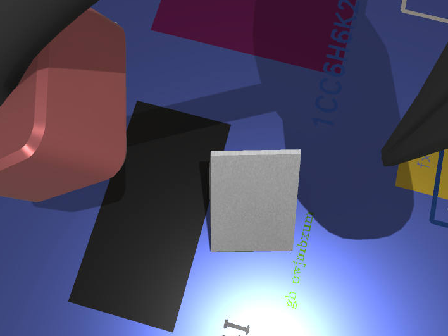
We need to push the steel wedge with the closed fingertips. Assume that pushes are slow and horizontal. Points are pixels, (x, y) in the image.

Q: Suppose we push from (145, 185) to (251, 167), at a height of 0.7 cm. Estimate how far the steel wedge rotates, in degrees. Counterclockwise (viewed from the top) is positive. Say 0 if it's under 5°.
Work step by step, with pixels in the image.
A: In the image, it goes mostly right.
The center of mass is at (251, 194).
The push's line passes above the center of mass.
Pushing right, above the center of mass, turns it clockwise.
Answer: -35
